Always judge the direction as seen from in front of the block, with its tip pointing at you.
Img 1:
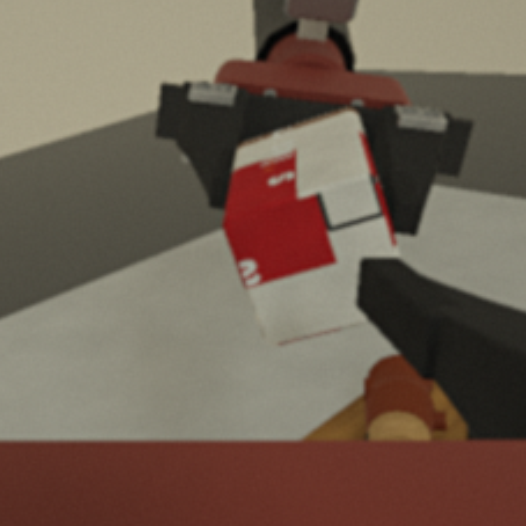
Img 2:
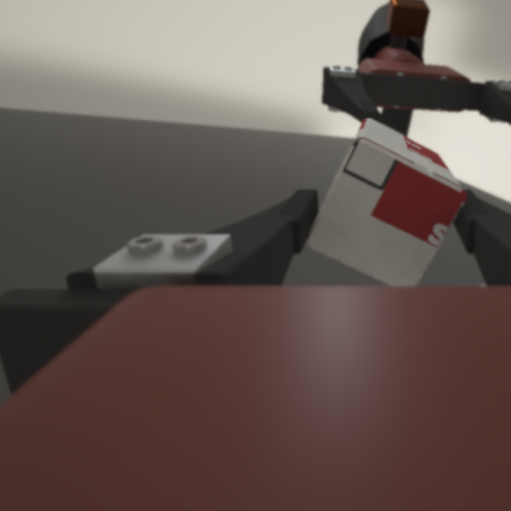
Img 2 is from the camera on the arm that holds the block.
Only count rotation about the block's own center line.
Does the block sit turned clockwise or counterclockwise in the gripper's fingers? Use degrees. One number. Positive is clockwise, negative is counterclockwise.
-27
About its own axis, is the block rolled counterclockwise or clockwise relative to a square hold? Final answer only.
counterclockwise
